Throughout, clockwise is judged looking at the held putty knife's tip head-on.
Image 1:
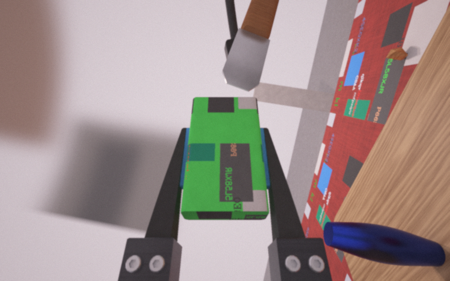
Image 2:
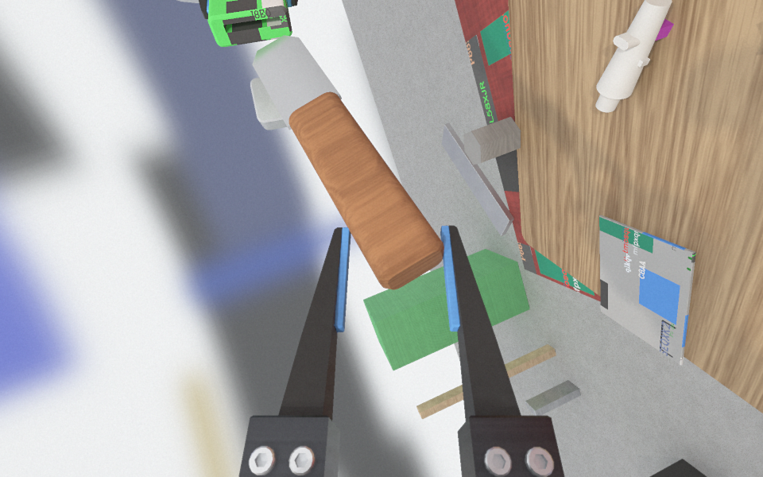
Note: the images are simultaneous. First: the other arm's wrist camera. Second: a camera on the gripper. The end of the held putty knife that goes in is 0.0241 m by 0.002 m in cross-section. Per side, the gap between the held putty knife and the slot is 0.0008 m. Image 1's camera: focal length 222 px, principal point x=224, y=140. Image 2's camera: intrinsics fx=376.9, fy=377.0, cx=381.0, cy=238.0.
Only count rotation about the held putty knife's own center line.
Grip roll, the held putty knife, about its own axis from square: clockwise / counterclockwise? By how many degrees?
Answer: Clockwise, 12.6°

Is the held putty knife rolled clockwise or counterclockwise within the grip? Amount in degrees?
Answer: Clockwise, 12.6°
